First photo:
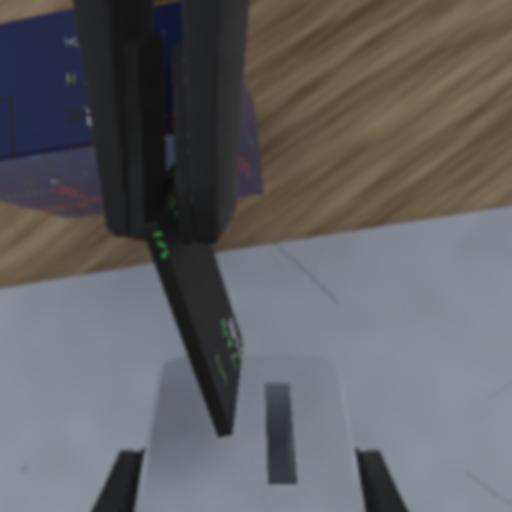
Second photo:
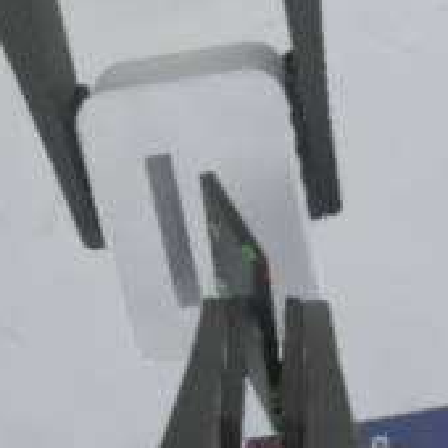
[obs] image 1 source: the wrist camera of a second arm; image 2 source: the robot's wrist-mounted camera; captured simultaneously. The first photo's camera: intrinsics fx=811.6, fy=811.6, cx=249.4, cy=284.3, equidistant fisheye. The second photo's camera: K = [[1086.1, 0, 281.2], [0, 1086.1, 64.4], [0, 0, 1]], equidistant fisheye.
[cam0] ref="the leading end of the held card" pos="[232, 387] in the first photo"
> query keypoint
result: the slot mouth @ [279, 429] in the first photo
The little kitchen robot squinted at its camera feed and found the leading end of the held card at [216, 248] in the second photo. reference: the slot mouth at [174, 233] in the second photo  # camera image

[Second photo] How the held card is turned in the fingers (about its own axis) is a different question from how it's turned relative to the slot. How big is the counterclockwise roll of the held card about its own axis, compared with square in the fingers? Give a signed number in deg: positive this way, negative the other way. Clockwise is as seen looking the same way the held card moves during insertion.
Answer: 9
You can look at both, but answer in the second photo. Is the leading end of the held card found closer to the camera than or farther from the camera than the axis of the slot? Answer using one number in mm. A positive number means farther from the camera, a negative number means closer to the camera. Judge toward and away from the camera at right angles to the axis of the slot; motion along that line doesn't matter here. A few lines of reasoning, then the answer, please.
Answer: The second photo: leading end at [216, 248], slot at [174, 233]
The first photo: leading end at [232, 387], slot at [279, 429]
Let g be the gap along the axis, d the offset away from the second photo's camera, and s the offset to the right in the second photo
s ≈ 6.6 mm
In the second photo it looks 0.7 mm out along the axis: 0.44 g + 0.9 d - 0.04 s = 0.7
In the first photo it looks 6.0 mm out along the axis: 0.81 g + 0.56 d + 0.19 s = 6.0
Solving: g = 7.7 mm, d = -2.7 mm
Answer: -2.7
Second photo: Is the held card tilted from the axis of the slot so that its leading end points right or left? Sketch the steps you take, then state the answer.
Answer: Leading end at [216, 248]
30 mm back along its center line: [267, 343]
If it were straight, that would be at [201, 356]
The difference has a component of 62.6 px right
At about 8.33 px/mm, that's 62.6 / 8.33 = 7.5 mm
Its rear end leans asin(7.5 / 30) = 14° that way, so its leading end points left
Answer: Left
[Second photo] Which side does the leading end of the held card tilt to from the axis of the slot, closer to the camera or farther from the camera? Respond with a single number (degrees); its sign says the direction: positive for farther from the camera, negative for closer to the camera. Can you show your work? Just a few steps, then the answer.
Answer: Leading end at [216, 248]
30 mm back along its center line: [267, 343]
If it were straight, that would be at [201, 356]
The difference has a component of 20.5 px closer to the camera
At about 7.05 px/mm, that's 20.5 / 7.05 = 2.9 mm
Its rear end leans asin(2.9 / 30) = 6° that way, so its leading end points farther from the camera
Answer: 6
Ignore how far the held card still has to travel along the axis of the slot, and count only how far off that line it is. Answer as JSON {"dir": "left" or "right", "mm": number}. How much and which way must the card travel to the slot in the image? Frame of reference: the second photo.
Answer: {"dir": "left", "mm": 6.6}
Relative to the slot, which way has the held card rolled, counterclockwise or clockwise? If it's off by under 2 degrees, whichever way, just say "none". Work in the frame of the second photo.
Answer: Clockwise
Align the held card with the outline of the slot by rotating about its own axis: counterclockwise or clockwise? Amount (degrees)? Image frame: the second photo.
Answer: Counterclockwise, 3 degrees
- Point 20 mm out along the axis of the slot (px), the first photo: [282, 314]
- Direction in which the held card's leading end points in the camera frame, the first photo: [0.27, 0.87, 0.42]
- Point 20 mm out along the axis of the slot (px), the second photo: [159, 295]
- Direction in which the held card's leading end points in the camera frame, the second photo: [-0.26, -0.23, 0.94]
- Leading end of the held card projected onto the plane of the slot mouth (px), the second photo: [220, 226]
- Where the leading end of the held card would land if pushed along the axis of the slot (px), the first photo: [232, 430]
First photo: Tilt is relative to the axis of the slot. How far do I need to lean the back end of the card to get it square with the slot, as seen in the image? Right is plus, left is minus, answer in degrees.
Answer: 16°
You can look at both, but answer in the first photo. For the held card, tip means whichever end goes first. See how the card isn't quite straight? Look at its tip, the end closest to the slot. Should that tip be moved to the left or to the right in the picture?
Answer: Left
